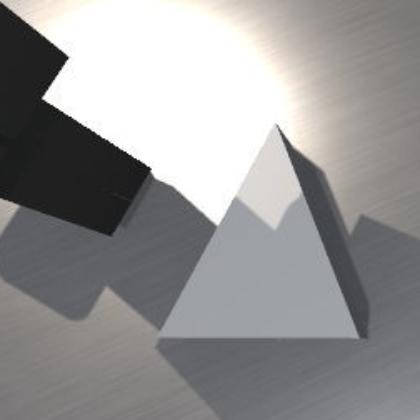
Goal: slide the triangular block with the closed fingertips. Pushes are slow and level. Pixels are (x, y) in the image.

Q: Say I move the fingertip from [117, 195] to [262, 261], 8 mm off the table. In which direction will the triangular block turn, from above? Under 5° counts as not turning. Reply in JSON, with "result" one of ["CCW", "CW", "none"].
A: {"result": "none"}
